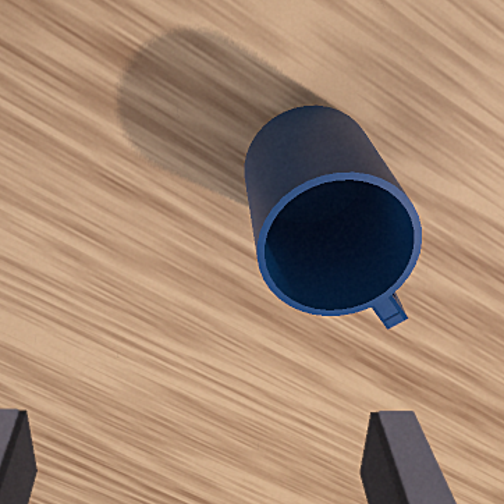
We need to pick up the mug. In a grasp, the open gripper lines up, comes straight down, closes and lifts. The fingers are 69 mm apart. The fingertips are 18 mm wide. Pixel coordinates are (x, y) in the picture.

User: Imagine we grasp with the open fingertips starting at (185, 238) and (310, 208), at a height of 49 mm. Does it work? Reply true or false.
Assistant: true
